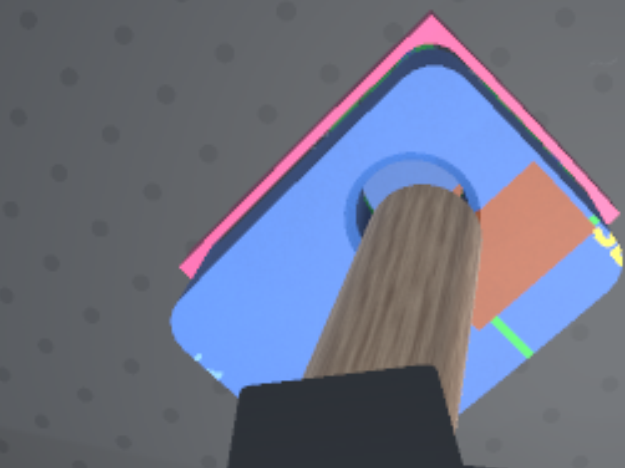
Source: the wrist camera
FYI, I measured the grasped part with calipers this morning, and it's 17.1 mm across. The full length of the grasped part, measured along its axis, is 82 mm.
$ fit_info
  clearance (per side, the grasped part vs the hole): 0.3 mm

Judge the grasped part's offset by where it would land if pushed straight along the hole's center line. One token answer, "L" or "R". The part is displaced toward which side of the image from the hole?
R

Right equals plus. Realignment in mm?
-1.8 mm

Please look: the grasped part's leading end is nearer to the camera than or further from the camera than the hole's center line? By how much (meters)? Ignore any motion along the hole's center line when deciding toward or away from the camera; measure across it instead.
0.0016 m further

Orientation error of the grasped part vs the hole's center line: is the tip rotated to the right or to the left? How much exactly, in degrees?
6.6 degrees right

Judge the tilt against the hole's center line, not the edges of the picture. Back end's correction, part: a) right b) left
a

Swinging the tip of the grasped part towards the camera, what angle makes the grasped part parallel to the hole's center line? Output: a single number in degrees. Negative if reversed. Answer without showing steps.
-4.0

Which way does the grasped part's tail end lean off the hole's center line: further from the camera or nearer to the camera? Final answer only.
Further

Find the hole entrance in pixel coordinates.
[412, 218]

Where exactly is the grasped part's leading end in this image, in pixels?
[424, 238]

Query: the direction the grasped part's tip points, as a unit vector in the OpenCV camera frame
[0.21, -0.45, 0.87]

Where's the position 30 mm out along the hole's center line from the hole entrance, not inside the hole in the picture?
[411, 295]

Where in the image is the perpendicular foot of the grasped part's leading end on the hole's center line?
[412, 228]
